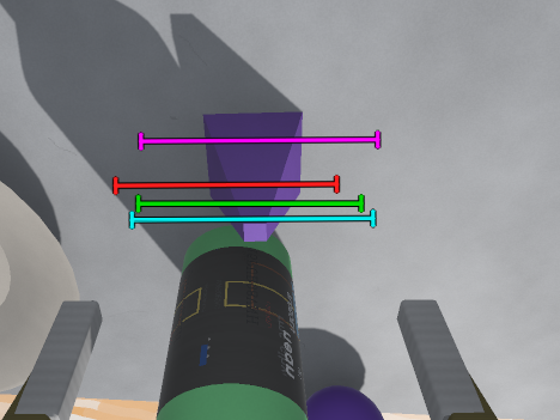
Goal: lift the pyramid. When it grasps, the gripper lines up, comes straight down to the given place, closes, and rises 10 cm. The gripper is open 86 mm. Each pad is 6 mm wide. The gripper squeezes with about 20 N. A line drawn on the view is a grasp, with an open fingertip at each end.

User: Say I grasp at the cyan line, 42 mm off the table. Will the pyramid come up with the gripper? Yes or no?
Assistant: Yes
